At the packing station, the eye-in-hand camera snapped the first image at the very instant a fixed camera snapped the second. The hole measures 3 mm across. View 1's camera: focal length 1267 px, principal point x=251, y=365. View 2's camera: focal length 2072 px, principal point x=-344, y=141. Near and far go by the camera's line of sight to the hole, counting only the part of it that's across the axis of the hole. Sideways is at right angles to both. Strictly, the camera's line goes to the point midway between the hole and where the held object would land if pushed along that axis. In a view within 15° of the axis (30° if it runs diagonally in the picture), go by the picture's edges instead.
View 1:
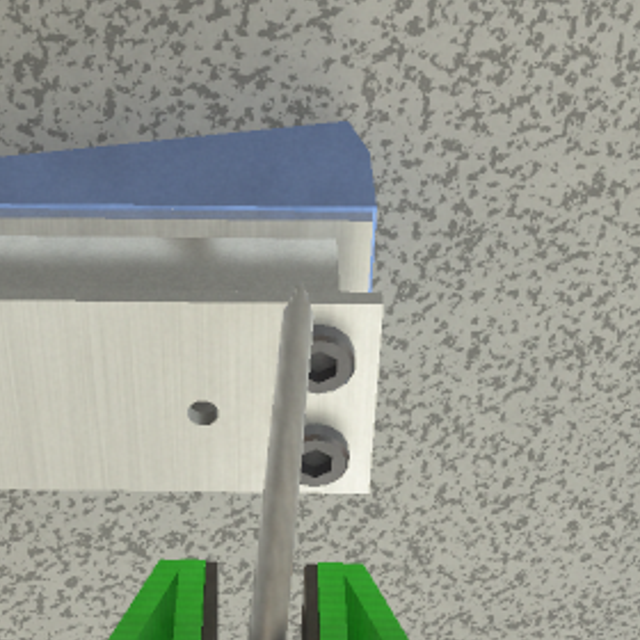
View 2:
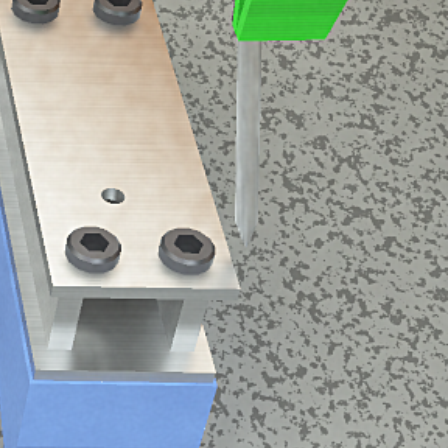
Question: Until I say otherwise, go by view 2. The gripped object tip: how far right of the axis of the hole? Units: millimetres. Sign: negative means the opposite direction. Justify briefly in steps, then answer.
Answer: Tip at x=245, y=245, hole at x=113, y=196
Gap along the axis ≈ 0.2 mm
Pushed straight in, it lands at x=245, y=247
Its miss has a component of 141.1 px right
Scale that way ≈ 8.4 px/mm
Offset = 141.1 / 8.4 = 16.8 mm
Answer: 16.8
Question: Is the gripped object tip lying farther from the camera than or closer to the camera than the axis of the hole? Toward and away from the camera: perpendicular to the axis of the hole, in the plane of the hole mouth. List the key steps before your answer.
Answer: View 2: tip at x=245, y=245, hole at x=113, y=196
View 1: tip at x=301, y=283, hole at x=203, y=413
Let g be the gap along the axis, d the offset away from view 2's camera, and s the offset to the right in view 2
s ≈ 16.8 mm
In view 2 it looks -2.4 mm out along the axis: 0.76 g + 0.65 d - 0.03 s = -2.4
In view 1 it looks 7.7 mm across the axis (right is positive): -0.96 d + 0.27 s = 7.7
Solving: g = 0.3 mm, d = -3.3 mm
Answer: Closer
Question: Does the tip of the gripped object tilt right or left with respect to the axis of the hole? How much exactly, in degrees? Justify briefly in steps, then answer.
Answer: Tip at x=245, y=245
20 mm back along its center line: x=248, y=112
If it were straight, that would be at x=282, y=119
The difference has a component of 34.8 px left
At about 9.01 px/mm, that's 34.8 / 9.01 = 3.9 mm
Its back end leans asin(3.9 / 20) = 11° that way, so its tip points right
Answer: 11° right
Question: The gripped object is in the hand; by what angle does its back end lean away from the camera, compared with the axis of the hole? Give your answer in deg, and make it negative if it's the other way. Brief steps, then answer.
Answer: If it were straight, the gripped object would be seen about 49° from end-on
It's seen about 50° from end-on
Its back end leans 50 - 49 = 1° farther from the camera, so its tip points closer to the camera
Answer: 1
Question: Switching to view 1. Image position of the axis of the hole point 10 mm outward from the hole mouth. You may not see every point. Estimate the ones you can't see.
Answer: x=197, y=484
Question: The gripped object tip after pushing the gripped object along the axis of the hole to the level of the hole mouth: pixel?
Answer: x=301, y=282
